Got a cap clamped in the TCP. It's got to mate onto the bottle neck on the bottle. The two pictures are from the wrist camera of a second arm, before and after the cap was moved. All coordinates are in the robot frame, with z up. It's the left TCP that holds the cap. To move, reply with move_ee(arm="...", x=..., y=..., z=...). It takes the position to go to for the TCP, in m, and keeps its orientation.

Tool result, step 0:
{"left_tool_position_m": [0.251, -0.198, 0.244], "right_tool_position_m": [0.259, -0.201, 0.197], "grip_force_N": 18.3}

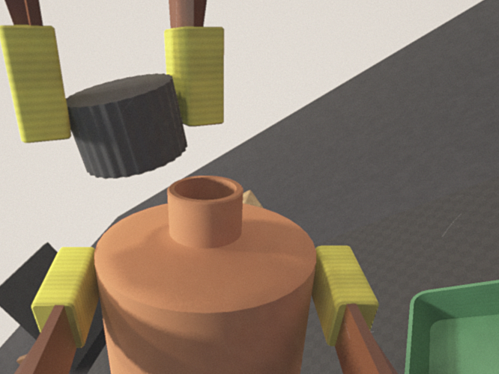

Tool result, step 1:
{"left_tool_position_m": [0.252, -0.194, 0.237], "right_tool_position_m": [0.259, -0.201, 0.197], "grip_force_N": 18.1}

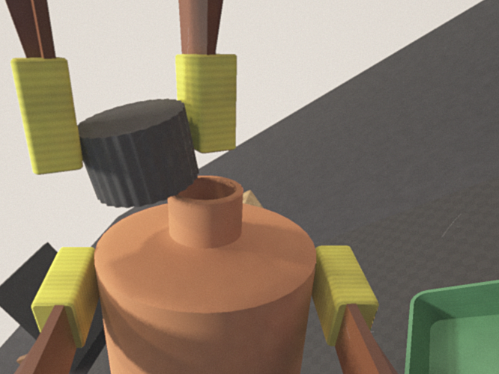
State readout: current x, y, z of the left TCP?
[0.252, -0.194, 0.237]
